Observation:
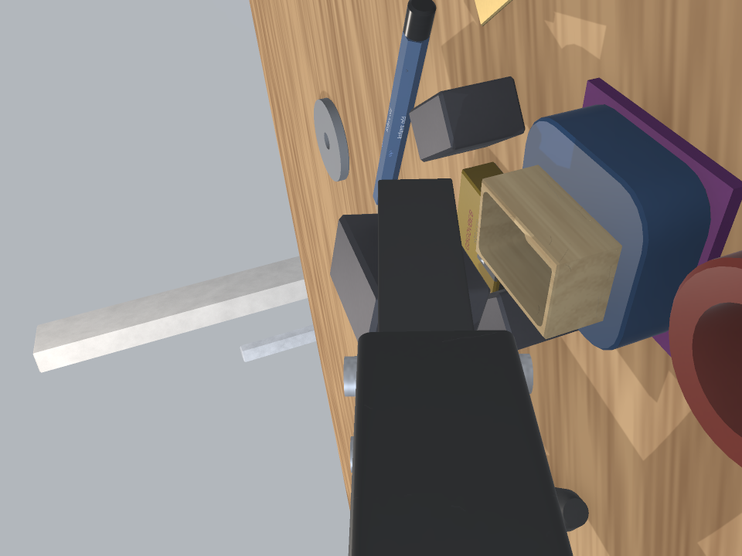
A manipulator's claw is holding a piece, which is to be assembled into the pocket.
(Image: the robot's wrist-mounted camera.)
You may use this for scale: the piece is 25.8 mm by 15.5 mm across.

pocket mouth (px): (511, 257)
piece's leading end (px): (456, 277)
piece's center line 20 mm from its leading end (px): (360, 284)
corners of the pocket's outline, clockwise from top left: (483, 188), (553, 266), (541, 330), (478, 250)
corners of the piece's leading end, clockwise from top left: (441, 214), (490, 290), (472, 345), (428, 267)
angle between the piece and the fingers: 73 deg
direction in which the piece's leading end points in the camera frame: [0.94, -0.07, 0.33]
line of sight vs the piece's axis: 64 deg
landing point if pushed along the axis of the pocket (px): (519, 259)
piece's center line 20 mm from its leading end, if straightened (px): (361, 305)

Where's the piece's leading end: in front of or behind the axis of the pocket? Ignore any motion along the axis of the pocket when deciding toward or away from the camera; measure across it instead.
in front

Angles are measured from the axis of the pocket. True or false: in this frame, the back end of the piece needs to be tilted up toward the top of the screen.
False

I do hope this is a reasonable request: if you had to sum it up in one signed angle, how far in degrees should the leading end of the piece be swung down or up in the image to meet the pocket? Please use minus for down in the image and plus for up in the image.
+11°

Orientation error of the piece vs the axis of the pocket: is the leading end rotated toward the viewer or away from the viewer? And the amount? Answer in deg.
away, 5 deg

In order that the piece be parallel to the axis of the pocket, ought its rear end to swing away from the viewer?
yes
